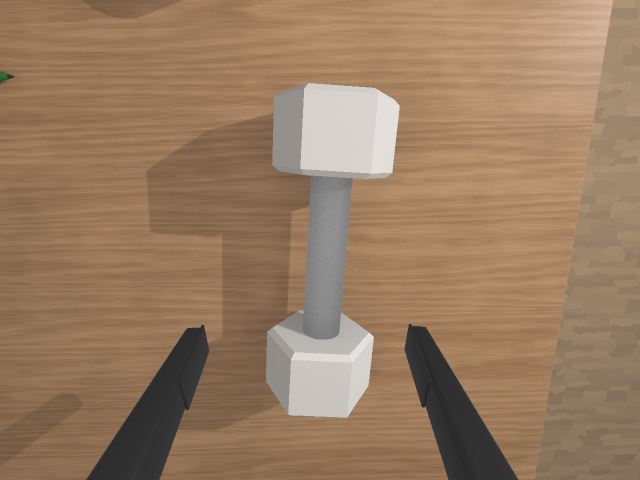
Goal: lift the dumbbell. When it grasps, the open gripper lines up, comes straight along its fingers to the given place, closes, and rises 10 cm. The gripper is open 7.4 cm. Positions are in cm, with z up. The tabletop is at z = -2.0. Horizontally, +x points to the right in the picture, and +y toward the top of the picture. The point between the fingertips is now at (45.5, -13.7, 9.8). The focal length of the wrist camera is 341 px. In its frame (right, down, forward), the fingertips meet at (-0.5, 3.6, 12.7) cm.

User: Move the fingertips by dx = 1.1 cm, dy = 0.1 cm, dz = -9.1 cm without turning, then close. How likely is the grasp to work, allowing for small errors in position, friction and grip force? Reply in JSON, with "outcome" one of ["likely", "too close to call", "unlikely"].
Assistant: {"outcome": "too close to call"}

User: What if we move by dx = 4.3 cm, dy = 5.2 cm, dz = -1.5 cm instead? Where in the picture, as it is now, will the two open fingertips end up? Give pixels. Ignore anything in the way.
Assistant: (322, 193) and (516, 193)

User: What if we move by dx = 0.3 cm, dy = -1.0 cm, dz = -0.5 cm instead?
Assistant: (220, 354) and (409, 353)
